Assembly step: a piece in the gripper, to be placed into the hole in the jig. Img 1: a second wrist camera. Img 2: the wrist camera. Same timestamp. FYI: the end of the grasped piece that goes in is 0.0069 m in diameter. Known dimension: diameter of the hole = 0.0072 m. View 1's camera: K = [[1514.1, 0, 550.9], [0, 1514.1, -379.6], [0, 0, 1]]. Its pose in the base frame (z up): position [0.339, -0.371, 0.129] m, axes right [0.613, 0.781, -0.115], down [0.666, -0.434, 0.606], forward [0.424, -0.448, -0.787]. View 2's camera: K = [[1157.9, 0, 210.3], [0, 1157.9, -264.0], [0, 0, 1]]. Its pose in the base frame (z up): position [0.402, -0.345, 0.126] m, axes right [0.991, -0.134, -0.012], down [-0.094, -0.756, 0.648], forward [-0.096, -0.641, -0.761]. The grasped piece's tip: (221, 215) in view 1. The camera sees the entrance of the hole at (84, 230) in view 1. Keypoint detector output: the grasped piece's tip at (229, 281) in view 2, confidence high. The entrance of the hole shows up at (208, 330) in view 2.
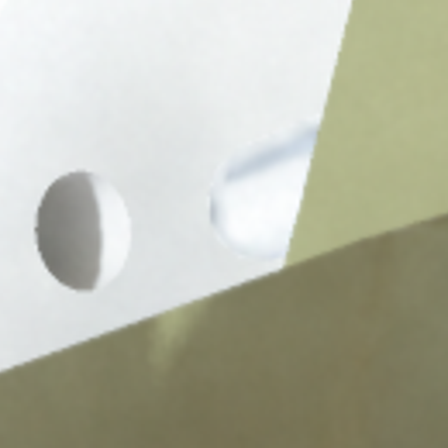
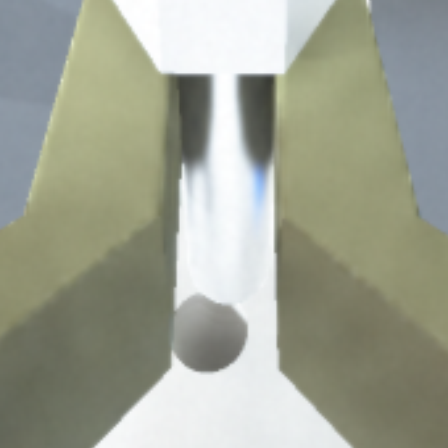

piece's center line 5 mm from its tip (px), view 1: (288, 190)
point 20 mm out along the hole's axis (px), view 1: (312, 139)
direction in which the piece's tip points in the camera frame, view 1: [-0.85, 0.42, 0.31]
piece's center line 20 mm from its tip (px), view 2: (226, 128)
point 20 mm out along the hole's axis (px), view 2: (174, 221)
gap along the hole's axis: 9.4 mm
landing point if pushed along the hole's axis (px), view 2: (242, 329)
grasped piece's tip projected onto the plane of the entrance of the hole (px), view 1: (119, 254)

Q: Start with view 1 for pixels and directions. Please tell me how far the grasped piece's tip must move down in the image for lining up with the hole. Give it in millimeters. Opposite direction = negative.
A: -2.1

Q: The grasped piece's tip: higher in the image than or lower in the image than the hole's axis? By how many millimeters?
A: 2.1 mm lower

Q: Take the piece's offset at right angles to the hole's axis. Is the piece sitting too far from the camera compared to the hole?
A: Yes

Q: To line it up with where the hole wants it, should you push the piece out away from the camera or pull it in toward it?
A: Pull in

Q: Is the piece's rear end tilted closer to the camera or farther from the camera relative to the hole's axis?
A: farther

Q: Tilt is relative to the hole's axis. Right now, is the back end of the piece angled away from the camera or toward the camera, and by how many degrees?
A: Away from the camera, 9 degrees
